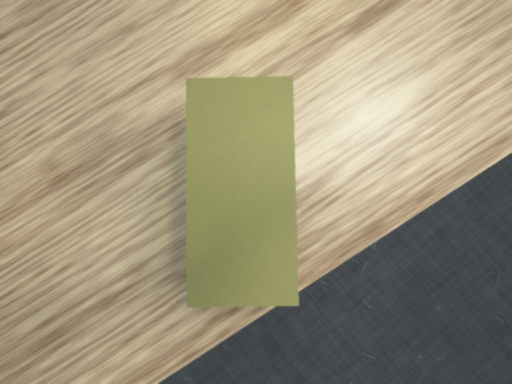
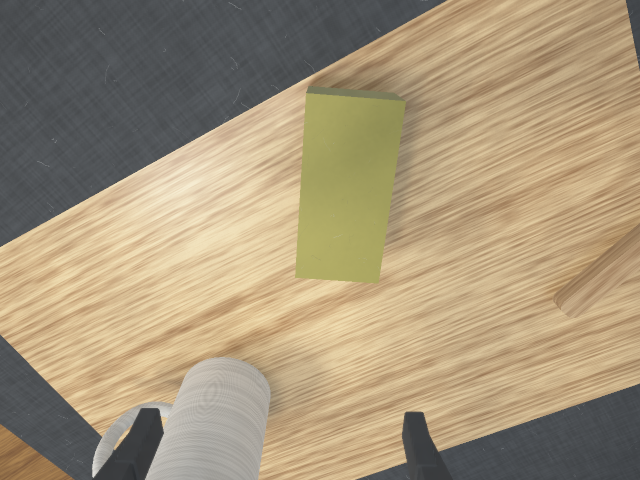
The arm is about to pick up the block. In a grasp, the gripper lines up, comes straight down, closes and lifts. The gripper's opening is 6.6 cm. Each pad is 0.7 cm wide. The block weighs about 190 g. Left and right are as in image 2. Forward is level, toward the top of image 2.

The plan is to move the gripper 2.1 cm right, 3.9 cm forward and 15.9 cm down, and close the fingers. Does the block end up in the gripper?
Yes.

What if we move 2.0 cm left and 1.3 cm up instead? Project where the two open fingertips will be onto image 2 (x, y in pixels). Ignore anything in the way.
(64, 460) and (330, 464)

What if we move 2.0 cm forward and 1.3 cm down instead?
(167, 330) and (400, 333)
